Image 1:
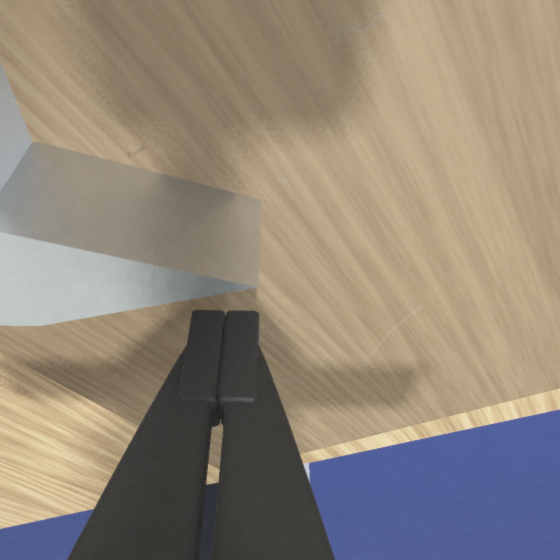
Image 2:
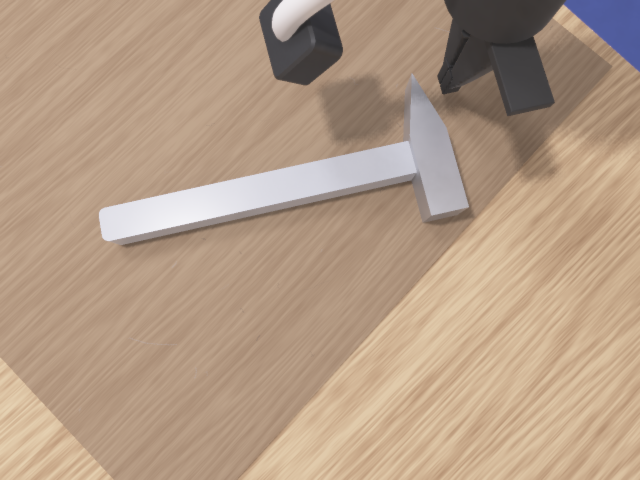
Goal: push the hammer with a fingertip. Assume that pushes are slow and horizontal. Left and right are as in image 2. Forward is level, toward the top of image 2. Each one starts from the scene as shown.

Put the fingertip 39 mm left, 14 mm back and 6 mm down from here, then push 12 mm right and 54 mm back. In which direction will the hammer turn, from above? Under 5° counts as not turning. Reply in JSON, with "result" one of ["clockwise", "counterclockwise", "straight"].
{"result": "straight"}

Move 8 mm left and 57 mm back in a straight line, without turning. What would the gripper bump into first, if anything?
The hammer

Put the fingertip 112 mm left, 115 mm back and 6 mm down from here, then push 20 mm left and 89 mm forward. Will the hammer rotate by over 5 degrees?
Yes
